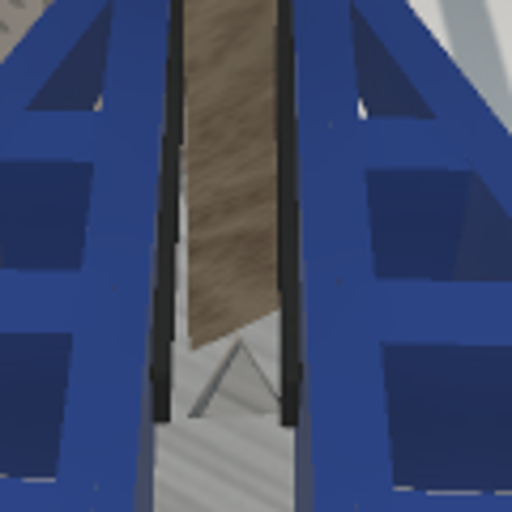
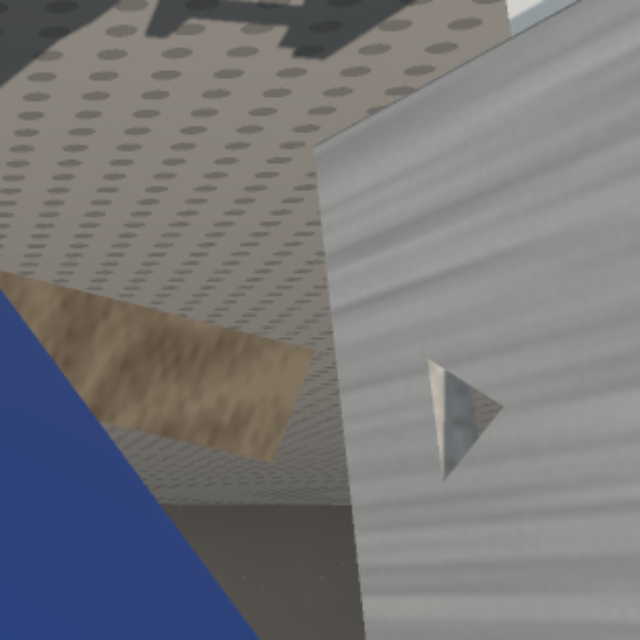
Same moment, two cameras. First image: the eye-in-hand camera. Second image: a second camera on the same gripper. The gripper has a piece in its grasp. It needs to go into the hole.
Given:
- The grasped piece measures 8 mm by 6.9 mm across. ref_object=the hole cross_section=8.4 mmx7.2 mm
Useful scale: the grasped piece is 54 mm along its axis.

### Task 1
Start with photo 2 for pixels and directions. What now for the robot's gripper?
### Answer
Swing the piece's back end 10.5° toward the bottom of the picture and 2.6° to the far side, pivoting on its tip. Roll it 29.0° clockwise, as seen from its back end. Move the piece 1.1 mm toward the bottom of the picture. Then slide it straight in.

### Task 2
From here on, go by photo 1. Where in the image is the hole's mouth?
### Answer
(237, 386)

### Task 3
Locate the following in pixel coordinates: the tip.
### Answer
(221, 306)

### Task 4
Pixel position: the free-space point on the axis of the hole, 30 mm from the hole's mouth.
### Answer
(175, 205)

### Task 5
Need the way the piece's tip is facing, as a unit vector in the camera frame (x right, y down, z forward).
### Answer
[0.02, 0.74, 0.67]

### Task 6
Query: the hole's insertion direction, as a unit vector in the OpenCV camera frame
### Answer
[0.17, 0.65, 0.74]

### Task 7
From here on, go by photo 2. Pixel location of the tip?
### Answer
(277, 392)

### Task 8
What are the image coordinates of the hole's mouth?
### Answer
(457, 415)

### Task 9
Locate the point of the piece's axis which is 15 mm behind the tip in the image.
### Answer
(68, 340)

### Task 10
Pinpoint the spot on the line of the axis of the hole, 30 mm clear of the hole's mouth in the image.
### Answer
(28, 399)

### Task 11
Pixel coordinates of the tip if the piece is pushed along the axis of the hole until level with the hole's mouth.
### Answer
(455, 399)

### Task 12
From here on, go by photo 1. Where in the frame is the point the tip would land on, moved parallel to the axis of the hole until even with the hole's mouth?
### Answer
(243, 375)
